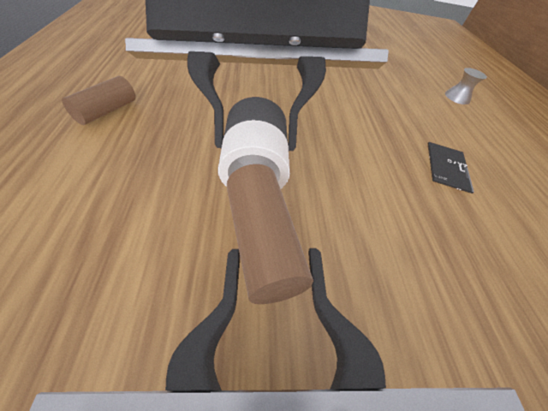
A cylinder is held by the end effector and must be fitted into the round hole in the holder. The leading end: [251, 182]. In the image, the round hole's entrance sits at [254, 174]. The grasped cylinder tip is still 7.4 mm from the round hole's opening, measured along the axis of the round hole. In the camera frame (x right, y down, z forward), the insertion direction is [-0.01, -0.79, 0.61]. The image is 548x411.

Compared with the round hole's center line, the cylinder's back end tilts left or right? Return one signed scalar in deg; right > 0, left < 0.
14.1
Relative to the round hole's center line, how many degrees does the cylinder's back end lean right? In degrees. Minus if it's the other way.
14.1
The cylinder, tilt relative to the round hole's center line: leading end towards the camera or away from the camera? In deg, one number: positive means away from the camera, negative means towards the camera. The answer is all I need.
0.0
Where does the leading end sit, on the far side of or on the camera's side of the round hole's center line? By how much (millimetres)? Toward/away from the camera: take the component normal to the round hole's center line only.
3 mm to the camera's side
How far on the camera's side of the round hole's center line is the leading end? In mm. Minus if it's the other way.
3
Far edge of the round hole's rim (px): [253, 191]
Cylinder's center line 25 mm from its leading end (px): [264, 229]
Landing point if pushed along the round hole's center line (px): [252, 170]
